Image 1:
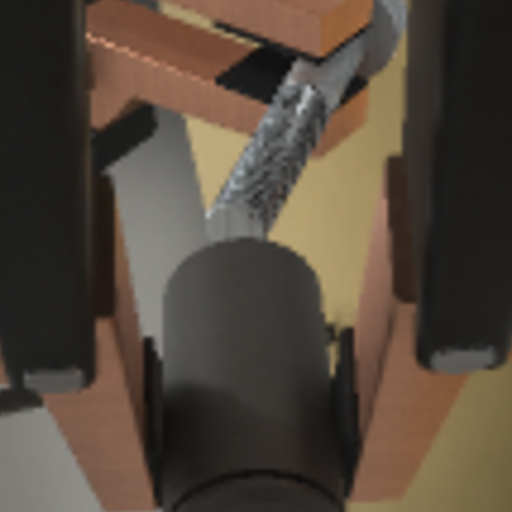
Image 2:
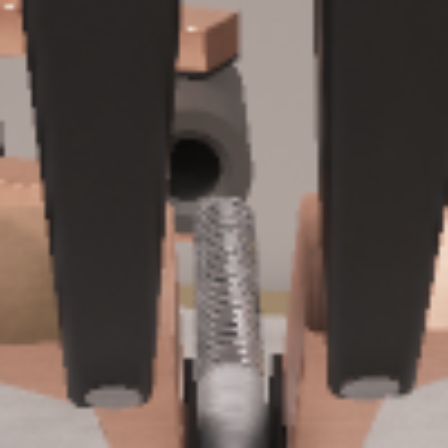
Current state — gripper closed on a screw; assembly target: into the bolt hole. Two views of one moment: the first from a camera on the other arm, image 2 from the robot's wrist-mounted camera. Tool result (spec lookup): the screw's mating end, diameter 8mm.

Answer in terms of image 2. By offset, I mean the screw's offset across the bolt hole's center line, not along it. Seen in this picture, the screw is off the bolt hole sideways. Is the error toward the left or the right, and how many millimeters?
Toward the right, 4.5 mm

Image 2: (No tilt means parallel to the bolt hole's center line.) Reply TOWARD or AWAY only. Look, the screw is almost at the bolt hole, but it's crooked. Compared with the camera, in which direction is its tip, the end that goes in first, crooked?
TOWARD

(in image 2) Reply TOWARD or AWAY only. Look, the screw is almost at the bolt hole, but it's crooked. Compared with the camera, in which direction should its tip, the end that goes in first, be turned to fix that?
AWAY

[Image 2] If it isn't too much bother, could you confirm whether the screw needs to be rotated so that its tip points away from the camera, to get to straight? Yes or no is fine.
Yes
